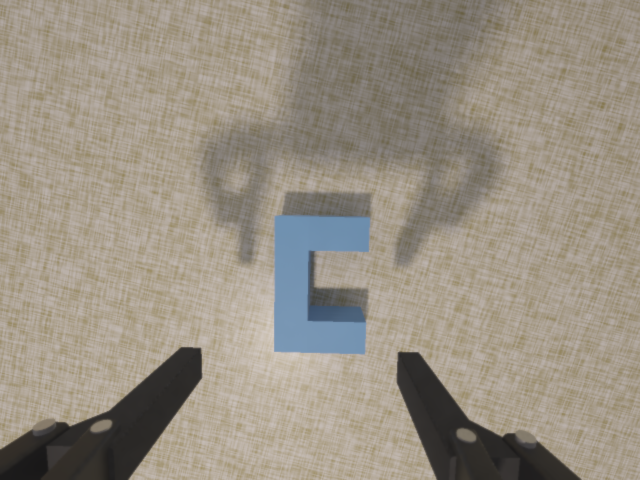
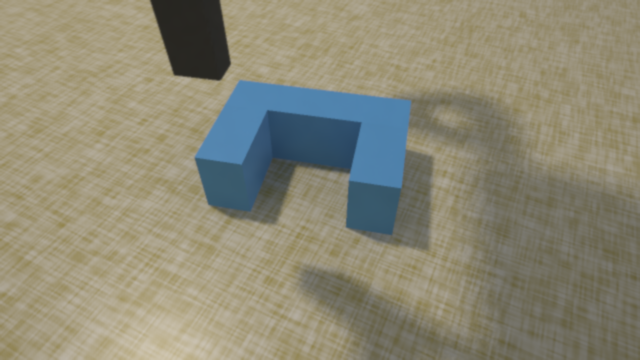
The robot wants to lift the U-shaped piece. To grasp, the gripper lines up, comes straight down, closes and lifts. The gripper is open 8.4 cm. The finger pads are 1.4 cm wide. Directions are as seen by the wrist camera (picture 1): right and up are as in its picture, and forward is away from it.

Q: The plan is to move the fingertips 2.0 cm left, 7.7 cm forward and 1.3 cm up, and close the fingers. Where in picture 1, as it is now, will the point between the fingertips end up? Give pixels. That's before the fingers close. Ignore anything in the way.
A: [276, 299]

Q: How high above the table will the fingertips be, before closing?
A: 0.0 cm

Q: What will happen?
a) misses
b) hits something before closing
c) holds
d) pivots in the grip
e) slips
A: b
